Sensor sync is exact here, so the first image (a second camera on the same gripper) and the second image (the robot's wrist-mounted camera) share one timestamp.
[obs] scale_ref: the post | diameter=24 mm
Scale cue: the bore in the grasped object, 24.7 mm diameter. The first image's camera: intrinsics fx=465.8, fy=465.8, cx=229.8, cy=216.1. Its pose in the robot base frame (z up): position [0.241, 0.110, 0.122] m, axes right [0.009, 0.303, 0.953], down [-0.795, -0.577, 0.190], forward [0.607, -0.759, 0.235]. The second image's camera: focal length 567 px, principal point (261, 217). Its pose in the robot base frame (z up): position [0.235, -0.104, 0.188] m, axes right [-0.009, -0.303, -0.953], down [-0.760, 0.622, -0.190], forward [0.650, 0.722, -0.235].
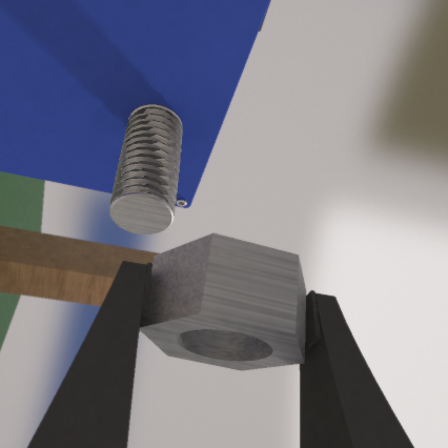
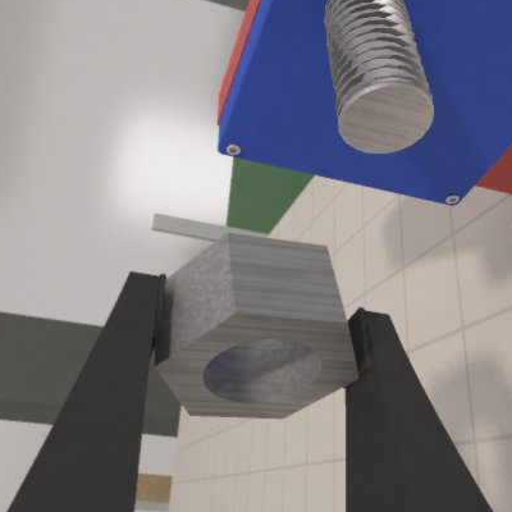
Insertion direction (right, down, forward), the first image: [0.00, -0.78, 0.63]
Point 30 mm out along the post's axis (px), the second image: (406, 217)
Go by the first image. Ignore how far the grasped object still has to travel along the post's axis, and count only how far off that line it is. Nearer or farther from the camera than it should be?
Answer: nearer
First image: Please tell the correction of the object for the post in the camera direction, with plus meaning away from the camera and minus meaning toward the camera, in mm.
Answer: +24 mm
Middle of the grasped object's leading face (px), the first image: (233, 273)
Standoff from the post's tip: 37 mm
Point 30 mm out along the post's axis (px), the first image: (130, 289)
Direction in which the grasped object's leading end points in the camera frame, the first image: [0.12, -0.84, 0.53]
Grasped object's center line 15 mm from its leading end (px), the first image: (226, 325)
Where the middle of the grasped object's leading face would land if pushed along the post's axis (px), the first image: (232, 177)
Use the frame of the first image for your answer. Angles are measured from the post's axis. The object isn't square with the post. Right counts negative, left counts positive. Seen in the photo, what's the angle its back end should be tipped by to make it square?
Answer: -6°
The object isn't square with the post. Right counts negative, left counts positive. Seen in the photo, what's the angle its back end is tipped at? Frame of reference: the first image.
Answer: 6°
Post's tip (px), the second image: (386, 122)
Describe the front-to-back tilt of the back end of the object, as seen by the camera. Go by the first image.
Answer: Leaning away from the camera
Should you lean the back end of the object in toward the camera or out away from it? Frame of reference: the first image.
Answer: toward
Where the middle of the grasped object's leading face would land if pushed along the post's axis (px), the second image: (253, 178)
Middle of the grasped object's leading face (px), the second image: (252, 294)
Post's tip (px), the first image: (141, 216)
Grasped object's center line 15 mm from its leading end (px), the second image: (259, 350)
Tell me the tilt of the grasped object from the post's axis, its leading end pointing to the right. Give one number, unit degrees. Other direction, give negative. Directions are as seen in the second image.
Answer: -7
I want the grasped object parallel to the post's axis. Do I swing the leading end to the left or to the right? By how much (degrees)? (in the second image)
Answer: 7 degrees right
